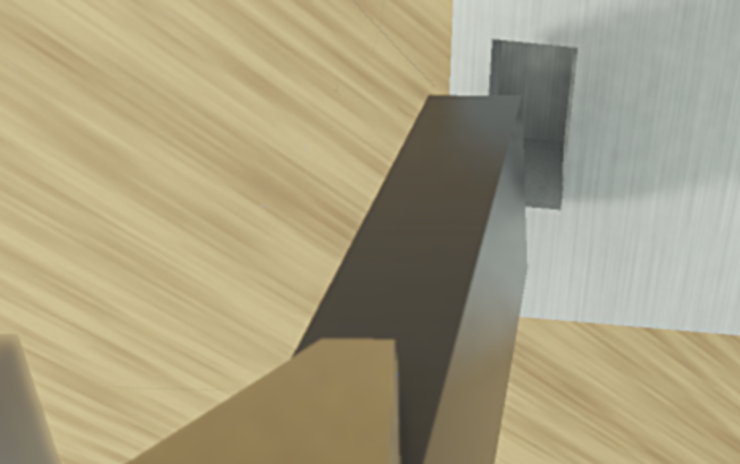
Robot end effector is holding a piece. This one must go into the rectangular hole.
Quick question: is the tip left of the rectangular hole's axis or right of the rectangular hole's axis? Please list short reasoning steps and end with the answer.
Tip at (480, 185), rectangular hole at (528, 128)
Gap along the axis ≈ 15.6 mm
Pushed straight in, it lands at (489, 143)
Its miss has a component of 35.1 px left
Scale that way ≈ 6.47 px/mm
Offset = 35.1 / 6.47 = 5.4 mm
So: left

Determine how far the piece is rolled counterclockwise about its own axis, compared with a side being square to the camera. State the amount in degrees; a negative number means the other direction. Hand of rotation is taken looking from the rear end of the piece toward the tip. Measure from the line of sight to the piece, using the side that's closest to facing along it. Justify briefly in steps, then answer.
Across its tip, its midline runs from (436, 185) to (524, 186)
Square to the camera, that would run from (437, 172) to (523, 199)
So it's rolled about 18° counterclockwise
So: +18

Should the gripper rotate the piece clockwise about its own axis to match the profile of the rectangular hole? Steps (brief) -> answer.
Across its tip, its midline runs from (436, 185) to (524, 186)
Matched to the rectangular hole, that would run from (435, 181) to (524, 190)
So it's rolled about 6° counterclockwise
So: yes

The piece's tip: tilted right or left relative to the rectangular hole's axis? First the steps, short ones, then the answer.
Tip at (480, 185)
50 mm back along its center line: (413, 406)
If it were straight, that would be at (431, 408)
The difference has a component of 18.4 px left
At about 10.57 px/mm, that's 18.4 / 10.57 = 1.7 mm
Its rear end leans asin(1.7 / 50) = 2° that way, so its tip points right
So: right

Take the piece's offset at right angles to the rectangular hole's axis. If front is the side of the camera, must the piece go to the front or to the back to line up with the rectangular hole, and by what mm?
To the front, 3.7 mm.

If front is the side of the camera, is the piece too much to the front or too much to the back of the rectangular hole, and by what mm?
Too much to the back, 3.7 mm.
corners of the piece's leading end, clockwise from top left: (428, 94), (521, 95), (527, 269), (442, 268)
